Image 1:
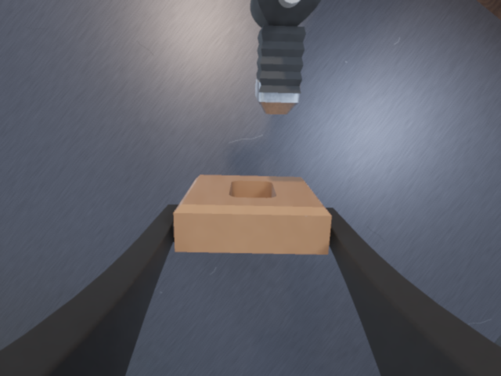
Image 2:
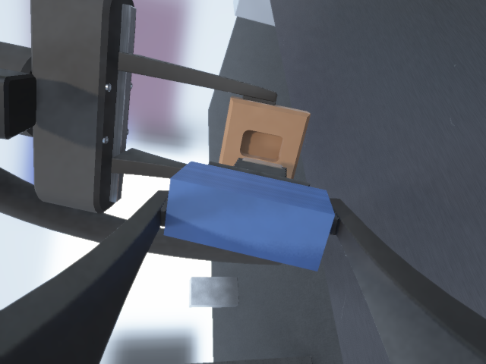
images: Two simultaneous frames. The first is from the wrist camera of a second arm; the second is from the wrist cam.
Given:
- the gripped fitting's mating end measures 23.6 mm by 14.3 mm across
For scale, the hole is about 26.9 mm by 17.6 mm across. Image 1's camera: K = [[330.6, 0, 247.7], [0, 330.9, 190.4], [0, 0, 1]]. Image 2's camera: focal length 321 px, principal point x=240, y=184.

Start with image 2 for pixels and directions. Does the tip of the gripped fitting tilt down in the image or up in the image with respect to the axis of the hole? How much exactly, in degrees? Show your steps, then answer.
Tip at x=261, y=170
50 mm back along its center line: x=251, y=202
If it were straight, that would be at x=266, y=205
The difference has a component of 2.4 px up in the image
At about 2.18 px/mm, that's 2.4 / 2.18 = 1.1 mm
Its back end leans asin(1.1 / 50) = 1° that way, so its tip points down in the image
=> Down, 1°

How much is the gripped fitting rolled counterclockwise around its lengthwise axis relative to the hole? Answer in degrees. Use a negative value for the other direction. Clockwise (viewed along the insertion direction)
1

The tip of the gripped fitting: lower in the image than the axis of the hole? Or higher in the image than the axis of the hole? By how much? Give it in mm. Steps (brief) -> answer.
Tip at x=261, y=170, hole at x=261, y=146
Gap along the axis ≈ 30.0 mm
Pushed straight in, it lands at x=259, y=157
Its miss has a component of 11.4 px down in the image
Scale that way ≈ 1.49 px/mm
Offset = 11.4 / 1.49 = 7.7 mm
=> Lower, 7.7 mm

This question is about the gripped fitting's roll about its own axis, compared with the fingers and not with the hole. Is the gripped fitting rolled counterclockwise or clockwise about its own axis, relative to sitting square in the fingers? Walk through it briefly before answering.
Across its tip, its midline runs from x=249, y=168 to x=272, y=173
Square in the fingers, that would run from x=249, y=169 to x=272, y=171
So it's rolled about 8° clockwise
=> Clockwise

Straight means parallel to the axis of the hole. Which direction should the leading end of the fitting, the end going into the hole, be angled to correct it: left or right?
left
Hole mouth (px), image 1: x=252, y=188
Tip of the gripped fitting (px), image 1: x=274, y=111
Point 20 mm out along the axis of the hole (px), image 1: x=253, y=137
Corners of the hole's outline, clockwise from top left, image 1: x=231, y=180, x=271, y=181, x=277, y=198, x=228, y=197
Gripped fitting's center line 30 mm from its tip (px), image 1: x=279, y=22
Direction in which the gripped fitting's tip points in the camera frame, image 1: [-0.03, 0.93, 0.37]
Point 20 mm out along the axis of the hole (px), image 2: x=263, y=153
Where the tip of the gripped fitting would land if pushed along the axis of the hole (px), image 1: x=271, y=188
